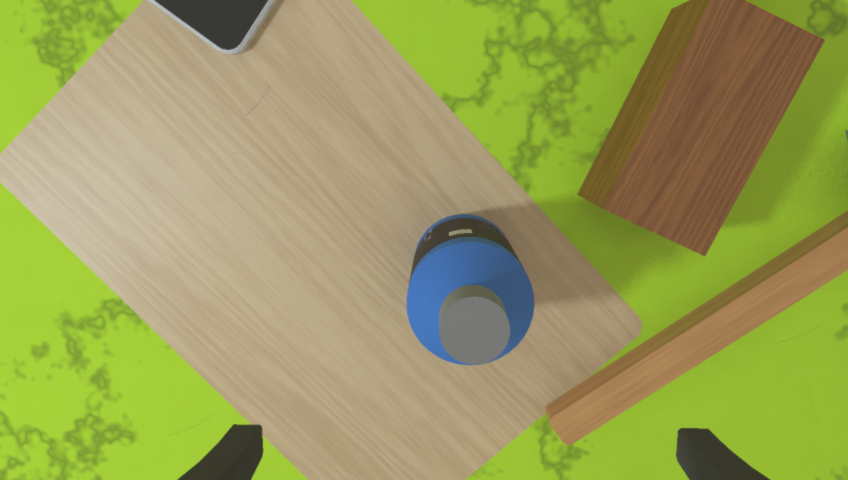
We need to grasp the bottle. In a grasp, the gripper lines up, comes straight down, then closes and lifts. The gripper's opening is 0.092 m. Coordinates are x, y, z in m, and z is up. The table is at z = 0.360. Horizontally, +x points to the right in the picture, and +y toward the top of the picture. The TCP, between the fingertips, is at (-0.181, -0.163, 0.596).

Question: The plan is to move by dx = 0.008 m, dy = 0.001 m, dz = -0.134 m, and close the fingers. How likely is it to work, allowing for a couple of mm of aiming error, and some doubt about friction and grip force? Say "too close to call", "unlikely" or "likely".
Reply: too close to call

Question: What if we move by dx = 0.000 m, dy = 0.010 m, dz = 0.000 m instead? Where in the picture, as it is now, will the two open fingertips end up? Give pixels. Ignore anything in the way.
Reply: (260, 397) and (680, 400)

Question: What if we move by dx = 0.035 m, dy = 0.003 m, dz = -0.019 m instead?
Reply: (420, 392) and (793, 395)
